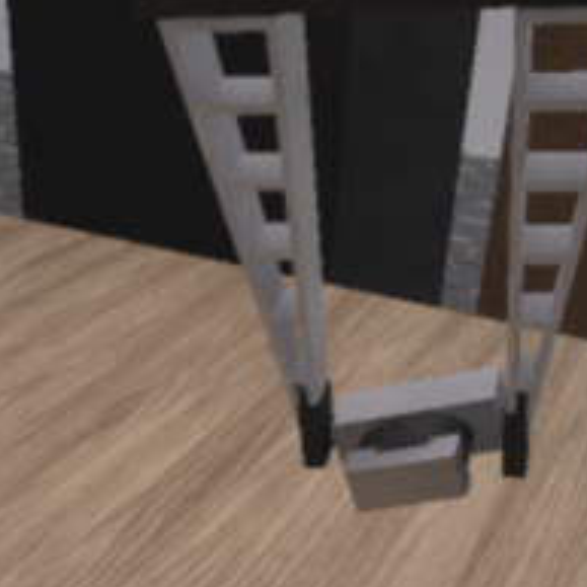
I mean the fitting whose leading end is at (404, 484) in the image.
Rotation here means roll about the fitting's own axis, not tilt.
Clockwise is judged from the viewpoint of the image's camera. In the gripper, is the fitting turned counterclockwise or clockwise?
Counterclockwise
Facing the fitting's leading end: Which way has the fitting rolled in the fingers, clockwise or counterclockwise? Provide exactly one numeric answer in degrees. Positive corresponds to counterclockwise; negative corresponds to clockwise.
13
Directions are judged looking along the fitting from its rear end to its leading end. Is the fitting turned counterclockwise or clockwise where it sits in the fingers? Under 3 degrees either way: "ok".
Clockwise
